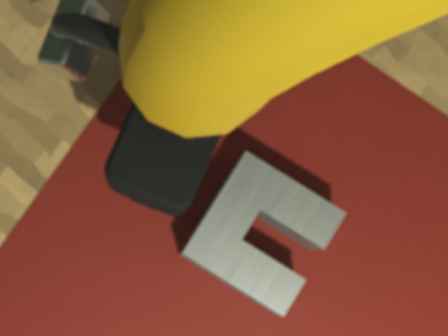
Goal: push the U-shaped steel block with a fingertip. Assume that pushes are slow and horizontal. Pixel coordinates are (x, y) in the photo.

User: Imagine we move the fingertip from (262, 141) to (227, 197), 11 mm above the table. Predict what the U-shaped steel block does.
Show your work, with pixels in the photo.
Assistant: In the photo, it goes mostly down.
The center of mass is at (255, 232).
The push's line passes left of the center of mass.
Pushing down, left of the center of mass, turns it counterclockwise.
Answer: It slides, and turns counterclockwise by about 25° (seen from above).
